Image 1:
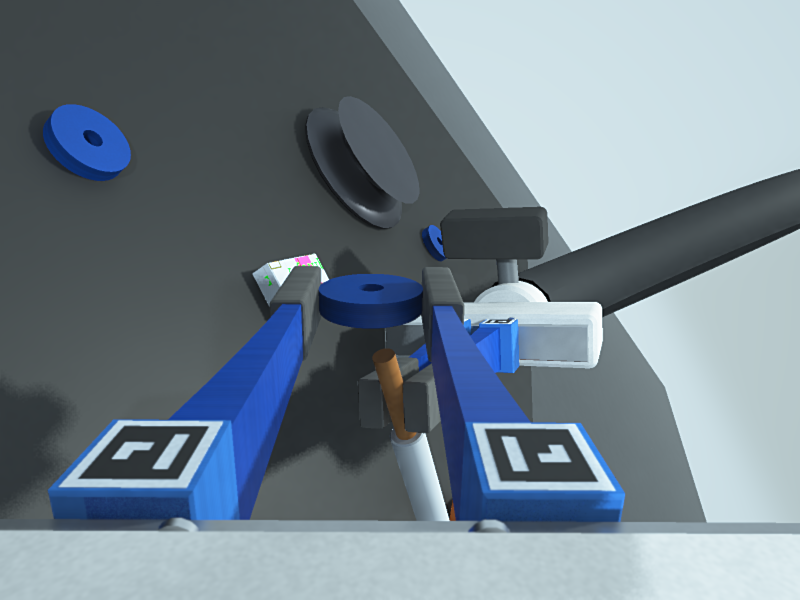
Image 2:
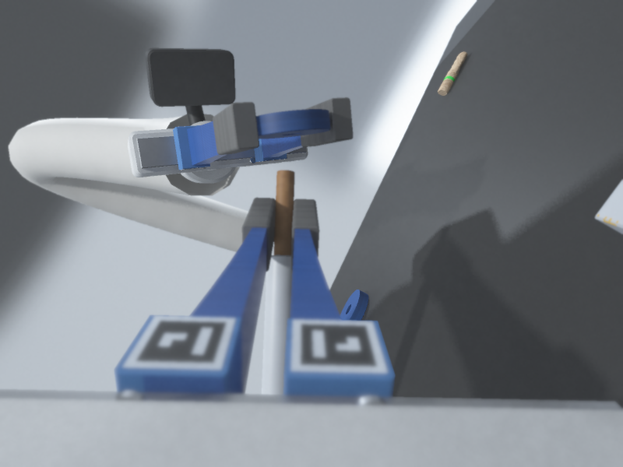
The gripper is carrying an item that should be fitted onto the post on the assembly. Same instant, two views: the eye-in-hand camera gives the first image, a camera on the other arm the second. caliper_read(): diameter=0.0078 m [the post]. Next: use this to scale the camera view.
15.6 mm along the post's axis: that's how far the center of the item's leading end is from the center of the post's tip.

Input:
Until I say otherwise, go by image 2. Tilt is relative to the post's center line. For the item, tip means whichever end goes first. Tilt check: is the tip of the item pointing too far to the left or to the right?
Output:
right
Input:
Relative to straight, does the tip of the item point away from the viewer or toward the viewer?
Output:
away
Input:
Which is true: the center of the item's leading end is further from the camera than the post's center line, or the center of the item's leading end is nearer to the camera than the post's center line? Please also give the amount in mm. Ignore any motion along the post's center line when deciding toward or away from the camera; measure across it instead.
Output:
nearer, 4.1 mm
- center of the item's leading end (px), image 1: (371, 310)
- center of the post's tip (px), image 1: (383, 355)
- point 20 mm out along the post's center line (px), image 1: (368, 306)
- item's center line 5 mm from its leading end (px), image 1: (371, 295)
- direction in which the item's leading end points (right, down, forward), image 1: [-0.01, 0.95, 0.31]
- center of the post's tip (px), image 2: (285, 172)
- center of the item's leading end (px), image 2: (291, 134)
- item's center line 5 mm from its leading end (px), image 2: (290, 122)
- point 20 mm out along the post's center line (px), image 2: (287, 127)
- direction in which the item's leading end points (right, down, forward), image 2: [0.11, 0.98, 0.16]
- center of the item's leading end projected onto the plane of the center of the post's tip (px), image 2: (290, 169)
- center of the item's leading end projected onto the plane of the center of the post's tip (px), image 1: (382, 347)
